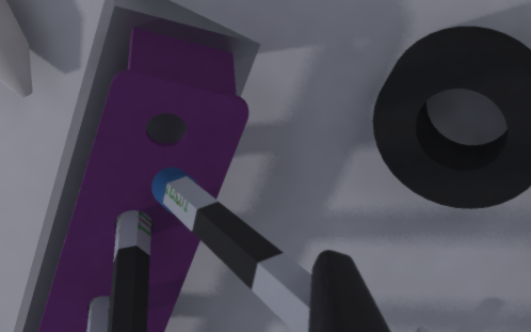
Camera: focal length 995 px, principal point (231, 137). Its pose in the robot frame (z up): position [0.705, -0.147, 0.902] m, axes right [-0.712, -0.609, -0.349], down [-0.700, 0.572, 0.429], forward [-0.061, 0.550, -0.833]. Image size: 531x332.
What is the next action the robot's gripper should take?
Swing the held pencil's tail end 13° left and 26° to the far side, pivoting on its leading end. Move the held pencil 1.1 mm left and 8.8 mm to the near side. Then slide it straight in.
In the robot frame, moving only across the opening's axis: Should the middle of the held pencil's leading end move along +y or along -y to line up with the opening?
-y
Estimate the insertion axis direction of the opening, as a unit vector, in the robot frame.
[0.38, 0.15, -0.91]
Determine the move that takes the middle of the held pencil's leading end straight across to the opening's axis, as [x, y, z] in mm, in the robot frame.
[5.8, -6.5, 1.4]
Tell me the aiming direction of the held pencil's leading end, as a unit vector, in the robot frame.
[0.25, 0.61, -0.75]
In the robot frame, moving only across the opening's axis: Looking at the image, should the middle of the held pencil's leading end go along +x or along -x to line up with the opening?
+x
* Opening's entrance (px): (166, 130)
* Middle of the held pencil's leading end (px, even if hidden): (170, 185)
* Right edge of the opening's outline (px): (186, 130)
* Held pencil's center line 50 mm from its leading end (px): (232, 240)
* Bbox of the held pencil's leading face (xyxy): [155, 170, 184, 200]
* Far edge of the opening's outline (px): (166, 146)
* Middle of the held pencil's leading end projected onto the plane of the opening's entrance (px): (170, 160)
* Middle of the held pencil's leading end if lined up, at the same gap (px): (165, 154)
